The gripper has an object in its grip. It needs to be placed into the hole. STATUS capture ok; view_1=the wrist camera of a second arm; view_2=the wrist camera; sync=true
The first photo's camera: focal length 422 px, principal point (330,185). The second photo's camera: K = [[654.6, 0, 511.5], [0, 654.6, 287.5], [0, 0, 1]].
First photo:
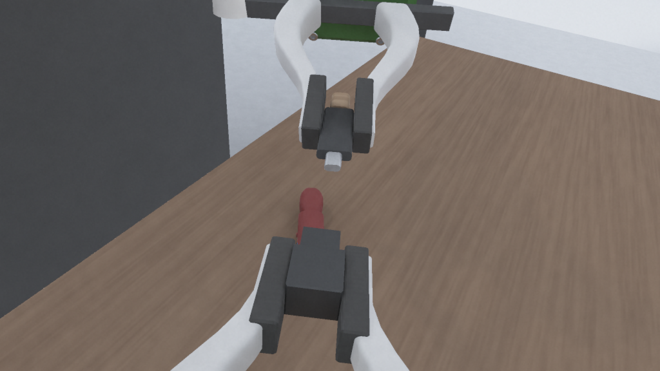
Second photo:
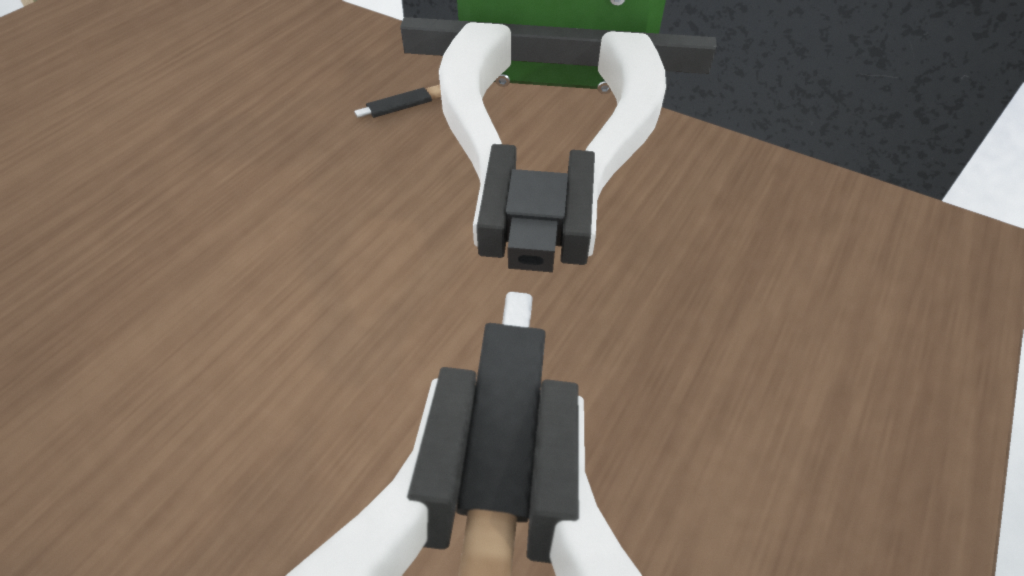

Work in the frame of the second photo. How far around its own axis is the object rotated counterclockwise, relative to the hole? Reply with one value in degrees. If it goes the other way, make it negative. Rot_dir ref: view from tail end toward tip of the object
-3

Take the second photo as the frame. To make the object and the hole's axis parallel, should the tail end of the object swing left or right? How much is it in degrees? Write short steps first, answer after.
Tip at (519,296)
50 mm back along its center line: (486,560)
If it were straight, that would be at (486,560)
The difference has a component of 0.0 px left
At about 6.48 px/mm, that's 0.0 / 6.48 = 0.0 mm
Its tail end leans asin(0.0 / 50) = 0° that way
Answer: 0°

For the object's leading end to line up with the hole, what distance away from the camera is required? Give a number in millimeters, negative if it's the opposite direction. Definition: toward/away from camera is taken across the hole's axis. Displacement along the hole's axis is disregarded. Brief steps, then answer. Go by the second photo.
The second photo: tip at (519,296), hole at (530,260)
The first photo: tip at (332,168), hole at (320,239)
Let g be the gap along the axis, d the offset away from the second photo's camera, and s the offset to the right in the second photo
s ≈ -1.5 mm
In the second photo it looks 7.4 mm out along the axis: 0.79 g + 0.62 d = 7.4
In the first photo it looks 22.4 mm out along the axis: 0.66 g - 0.75 d - 0.05 s = 22.4
Solving: g = 19.4 mm, d = -12.7 mm
Answer: 12.7

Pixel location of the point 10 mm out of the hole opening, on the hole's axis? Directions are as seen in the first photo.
(323,218)

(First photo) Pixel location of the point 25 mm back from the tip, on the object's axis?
(336,132)

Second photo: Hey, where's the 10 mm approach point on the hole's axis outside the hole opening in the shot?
(526,295)

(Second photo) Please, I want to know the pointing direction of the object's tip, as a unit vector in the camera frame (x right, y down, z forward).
[0.11, -0.81, 0.58]

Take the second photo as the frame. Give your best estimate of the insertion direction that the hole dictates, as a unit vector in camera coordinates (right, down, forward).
[0.11, -0.81, 0.58]

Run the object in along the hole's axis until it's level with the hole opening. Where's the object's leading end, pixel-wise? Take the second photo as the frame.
(528,223)

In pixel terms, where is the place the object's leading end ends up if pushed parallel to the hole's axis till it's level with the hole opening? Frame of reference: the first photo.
(328,204)
